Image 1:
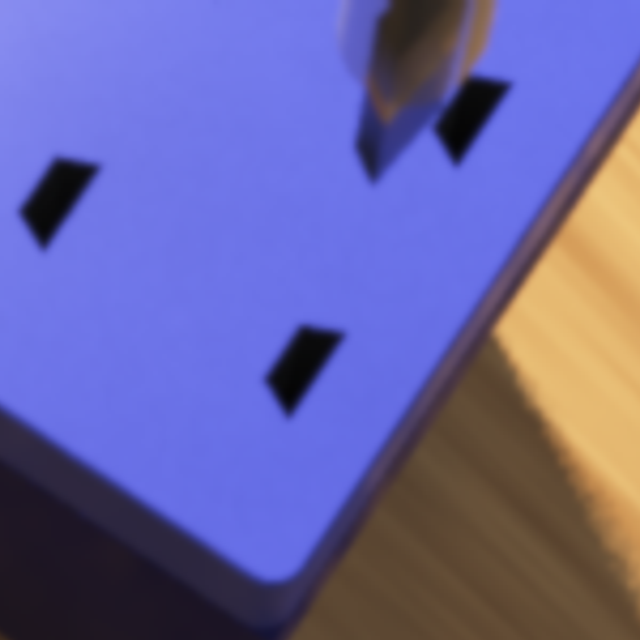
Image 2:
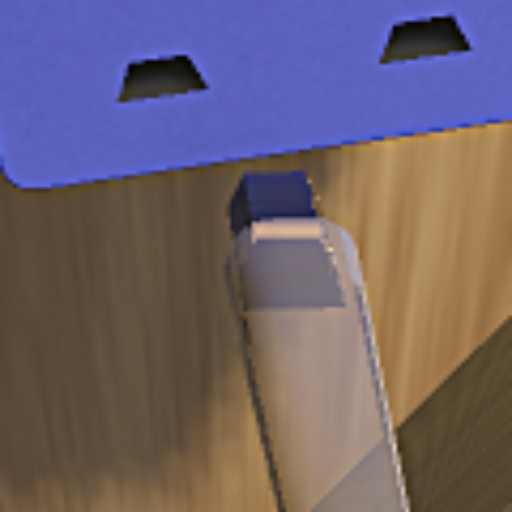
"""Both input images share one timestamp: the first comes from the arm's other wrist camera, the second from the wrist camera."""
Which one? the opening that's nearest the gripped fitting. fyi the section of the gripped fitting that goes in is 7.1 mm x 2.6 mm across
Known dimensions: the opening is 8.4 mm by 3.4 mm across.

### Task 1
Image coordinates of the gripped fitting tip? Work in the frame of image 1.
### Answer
[391, 136]

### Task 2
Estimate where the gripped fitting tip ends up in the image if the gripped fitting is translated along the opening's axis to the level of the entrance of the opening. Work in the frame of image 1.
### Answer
[354, 281]

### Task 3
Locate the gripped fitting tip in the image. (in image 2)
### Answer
[273, 187]

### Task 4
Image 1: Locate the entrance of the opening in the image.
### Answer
[300, 364]

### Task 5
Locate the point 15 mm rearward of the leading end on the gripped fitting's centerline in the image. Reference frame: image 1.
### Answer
[416, 23]

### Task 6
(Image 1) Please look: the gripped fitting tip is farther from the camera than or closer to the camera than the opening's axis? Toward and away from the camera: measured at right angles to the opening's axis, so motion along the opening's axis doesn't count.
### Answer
farther

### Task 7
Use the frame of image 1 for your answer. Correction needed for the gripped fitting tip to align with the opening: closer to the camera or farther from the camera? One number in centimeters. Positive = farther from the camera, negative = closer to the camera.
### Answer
-0.7

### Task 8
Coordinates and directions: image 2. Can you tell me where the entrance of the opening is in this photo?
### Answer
[160, 77]

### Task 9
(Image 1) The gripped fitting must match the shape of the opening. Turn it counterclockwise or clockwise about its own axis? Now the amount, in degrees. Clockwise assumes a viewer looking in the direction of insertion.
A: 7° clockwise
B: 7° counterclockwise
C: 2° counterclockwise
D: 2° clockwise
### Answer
B

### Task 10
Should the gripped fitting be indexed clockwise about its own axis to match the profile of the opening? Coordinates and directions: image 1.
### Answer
no

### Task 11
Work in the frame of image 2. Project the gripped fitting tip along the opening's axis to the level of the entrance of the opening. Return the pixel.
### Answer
[246, 64]

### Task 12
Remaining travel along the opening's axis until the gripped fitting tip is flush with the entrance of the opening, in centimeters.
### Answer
2.5 cm

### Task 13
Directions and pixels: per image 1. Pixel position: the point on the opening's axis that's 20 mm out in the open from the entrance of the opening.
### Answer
[321, 265]

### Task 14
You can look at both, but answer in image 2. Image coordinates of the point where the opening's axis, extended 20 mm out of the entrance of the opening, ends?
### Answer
[171, 172]

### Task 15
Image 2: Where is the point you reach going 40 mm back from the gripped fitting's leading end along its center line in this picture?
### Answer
[334, 471]
